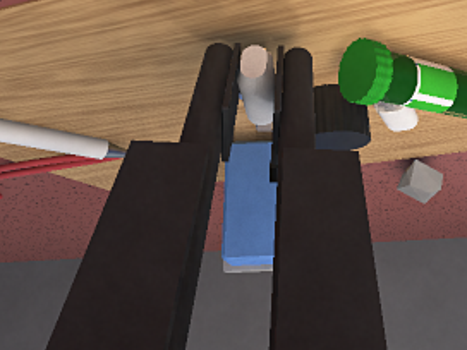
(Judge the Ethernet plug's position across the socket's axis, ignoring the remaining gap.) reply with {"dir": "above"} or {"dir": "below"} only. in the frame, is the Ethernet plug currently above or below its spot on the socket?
{"dir": "above"}

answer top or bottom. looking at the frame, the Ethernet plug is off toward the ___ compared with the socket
top

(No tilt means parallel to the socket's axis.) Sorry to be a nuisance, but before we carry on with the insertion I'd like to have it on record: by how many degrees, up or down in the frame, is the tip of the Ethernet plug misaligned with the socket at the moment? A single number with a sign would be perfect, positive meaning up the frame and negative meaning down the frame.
-3°
